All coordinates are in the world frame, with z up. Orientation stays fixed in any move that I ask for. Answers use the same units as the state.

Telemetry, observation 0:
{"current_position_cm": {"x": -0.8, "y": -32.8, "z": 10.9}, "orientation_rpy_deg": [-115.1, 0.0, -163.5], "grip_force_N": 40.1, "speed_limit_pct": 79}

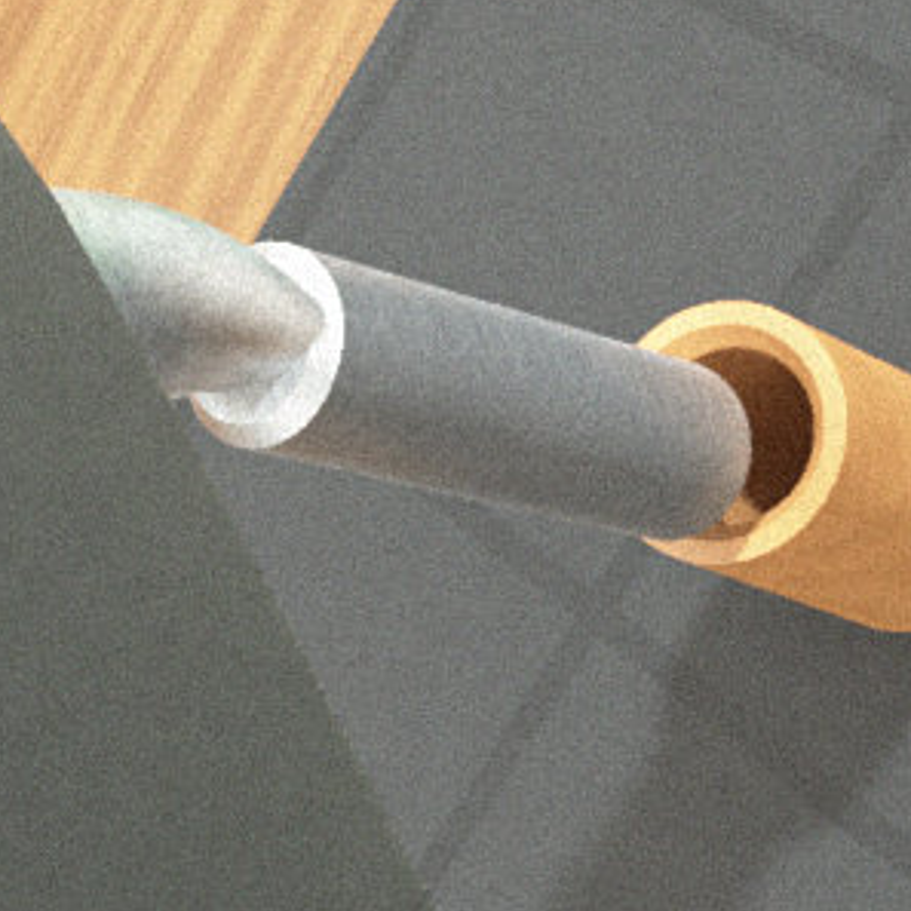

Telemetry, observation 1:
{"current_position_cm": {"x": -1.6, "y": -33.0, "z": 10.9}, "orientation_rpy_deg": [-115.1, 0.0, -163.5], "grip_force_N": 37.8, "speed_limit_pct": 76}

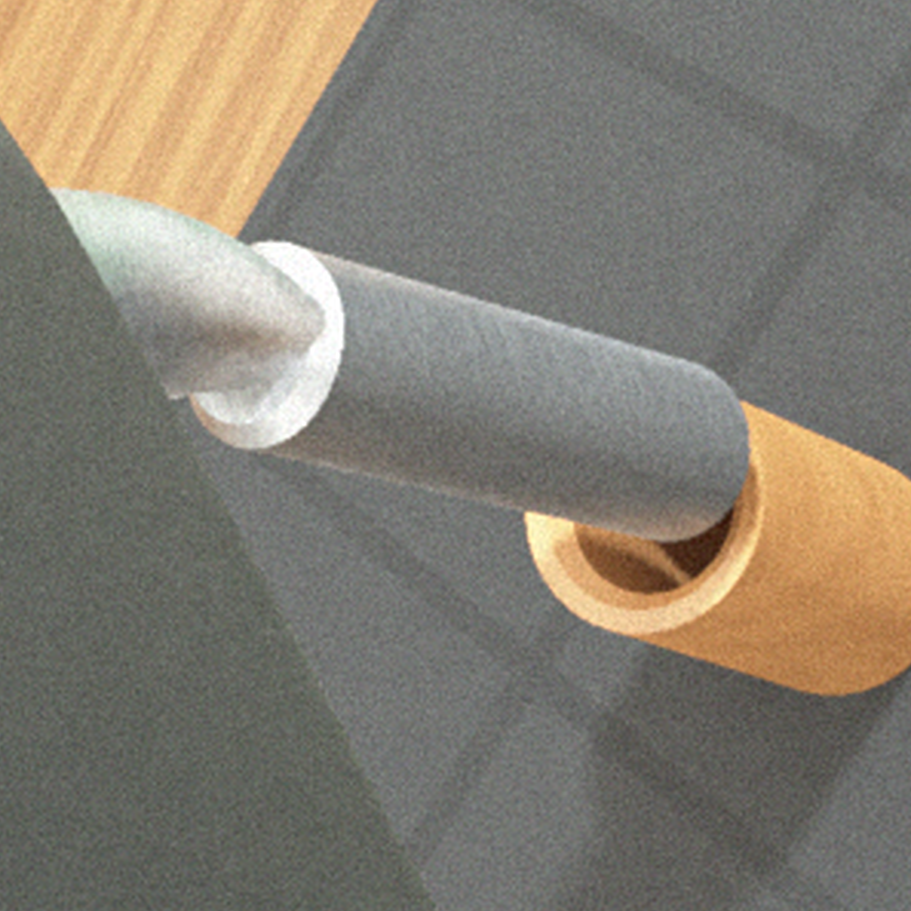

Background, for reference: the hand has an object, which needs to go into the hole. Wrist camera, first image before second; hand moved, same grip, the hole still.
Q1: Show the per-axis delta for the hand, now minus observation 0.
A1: {"x": -0.8, "y": -0.2, "z": 0.0}
